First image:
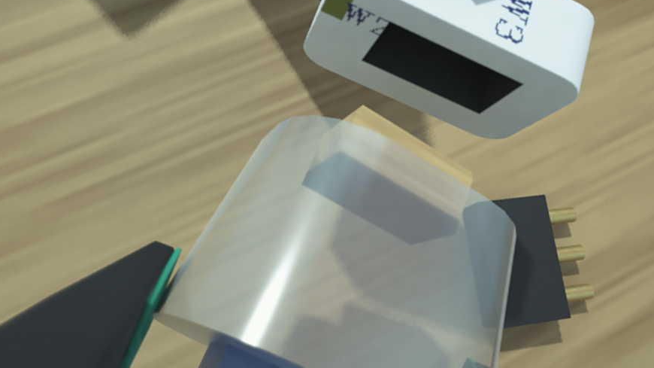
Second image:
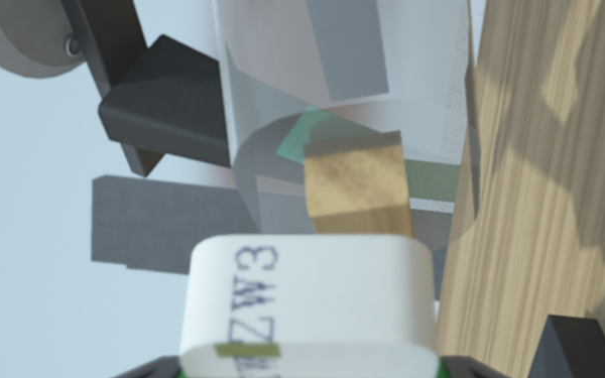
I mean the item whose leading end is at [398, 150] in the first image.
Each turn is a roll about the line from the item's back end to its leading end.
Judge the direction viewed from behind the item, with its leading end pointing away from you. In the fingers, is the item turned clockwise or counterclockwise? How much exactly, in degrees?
Clockwise, 8.3°

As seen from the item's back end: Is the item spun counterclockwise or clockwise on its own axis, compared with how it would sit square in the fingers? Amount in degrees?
Clockwise, 8.3°

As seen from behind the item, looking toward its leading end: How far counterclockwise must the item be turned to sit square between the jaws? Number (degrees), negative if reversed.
8.3

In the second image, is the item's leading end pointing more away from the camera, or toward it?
Toward
